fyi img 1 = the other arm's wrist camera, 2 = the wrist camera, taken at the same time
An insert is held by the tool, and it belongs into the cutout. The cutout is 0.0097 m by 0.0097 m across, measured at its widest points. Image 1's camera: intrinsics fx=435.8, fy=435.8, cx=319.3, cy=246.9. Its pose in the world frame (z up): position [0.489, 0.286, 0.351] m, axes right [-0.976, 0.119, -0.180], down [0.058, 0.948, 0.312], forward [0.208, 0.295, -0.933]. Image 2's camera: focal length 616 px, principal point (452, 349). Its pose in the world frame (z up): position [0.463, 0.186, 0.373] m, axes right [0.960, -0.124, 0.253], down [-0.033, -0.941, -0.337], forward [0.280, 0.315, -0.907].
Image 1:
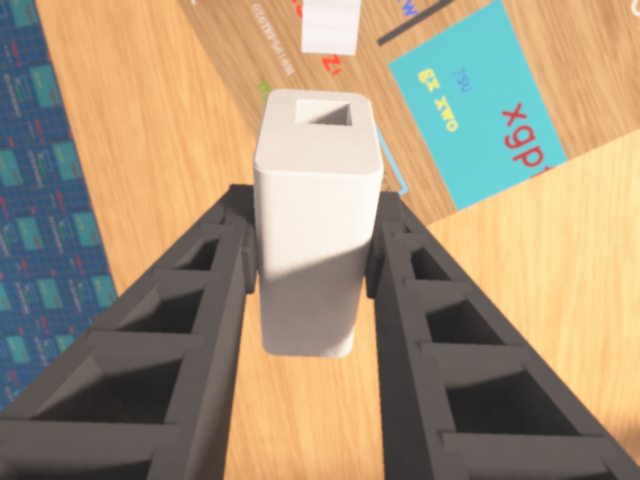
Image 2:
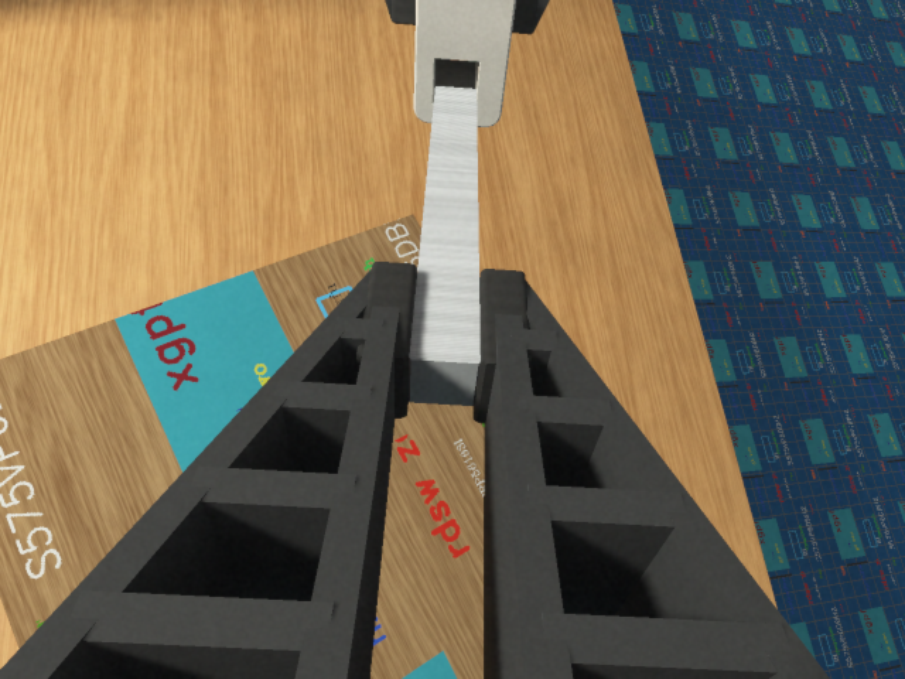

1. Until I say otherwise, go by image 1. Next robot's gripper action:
It's lined up and straight, so guide it straight in.
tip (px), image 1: (328, 45)
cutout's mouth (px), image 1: (323, 112)
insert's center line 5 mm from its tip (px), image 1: (330, 12)
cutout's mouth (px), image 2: (455, 83)
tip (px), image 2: (454, 107)
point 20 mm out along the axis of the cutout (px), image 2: (453, 124)
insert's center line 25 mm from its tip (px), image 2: (452, 168)
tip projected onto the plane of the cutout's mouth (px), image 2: (455, 83)
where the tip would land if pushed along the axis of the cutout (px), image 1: (323, 111)
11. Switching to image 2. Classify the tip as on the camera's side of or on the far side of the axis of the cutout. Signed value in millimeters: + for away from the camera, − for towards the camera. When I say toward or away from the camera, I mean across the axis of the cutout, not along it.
0
